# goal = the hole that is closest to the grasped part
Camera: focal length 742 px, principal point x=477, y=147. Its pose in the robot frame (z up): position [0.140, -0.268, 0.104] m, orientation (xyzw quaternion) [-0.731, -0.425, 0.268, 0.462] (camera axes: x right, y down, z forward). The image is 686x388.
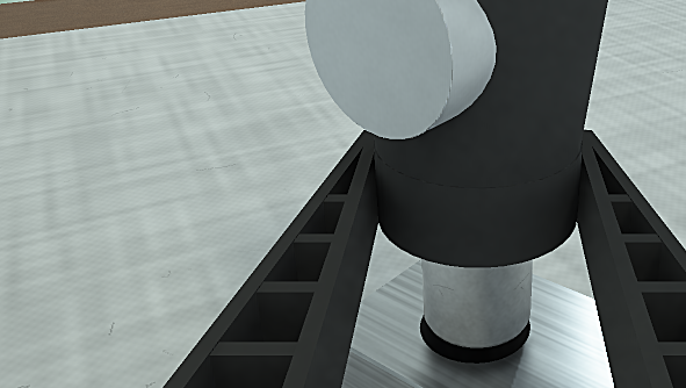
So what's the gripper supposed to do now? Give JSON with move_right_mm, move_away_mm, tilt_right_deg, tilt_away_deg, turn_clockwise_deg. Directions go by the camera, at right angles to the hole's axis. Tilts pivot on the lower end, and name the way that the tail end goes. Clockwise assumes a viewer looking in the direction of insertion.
{"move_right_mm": -0.3, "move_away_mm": 0.3, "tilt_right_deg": 0, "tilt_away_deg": 0, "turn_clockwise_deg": 0}
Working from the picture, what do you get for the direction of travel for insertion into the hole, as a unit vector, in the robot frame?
[0.00, 0.00, -1.00]
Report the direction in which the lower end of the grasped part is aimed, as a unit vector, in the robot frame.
[0.00, 0.00, -1.00]
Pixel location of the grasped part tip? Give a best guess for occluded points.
x=477, y=313
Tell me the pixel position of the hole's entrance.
x=475, y=325
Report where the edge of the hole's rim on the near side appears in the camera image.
x=475, y=363
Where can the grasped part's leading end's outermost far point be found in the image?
x=477, y=283
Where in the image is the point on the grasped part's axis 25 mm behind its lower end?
x=477, y=184
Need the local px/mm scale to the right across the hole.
5.8
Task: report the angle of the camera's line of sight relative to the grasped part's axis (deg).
52
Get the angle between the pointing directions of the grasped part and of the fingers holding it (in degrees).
90
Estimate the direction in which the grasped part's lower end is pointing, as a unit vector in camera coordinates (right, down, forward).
[0.00, 0.90, 0.43]
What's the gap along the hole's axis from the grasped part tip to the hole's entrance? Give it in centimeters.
0.26 cm
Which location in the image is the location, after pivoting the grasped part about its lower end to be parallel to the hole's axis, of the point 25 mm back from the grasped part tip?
x=477, y=184
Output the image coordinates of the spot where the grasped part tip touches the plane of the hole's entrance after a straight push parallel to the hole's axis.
x=477, y=326
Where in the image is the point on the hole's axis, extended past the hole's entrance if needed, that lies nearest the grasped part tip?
x=475, y=312
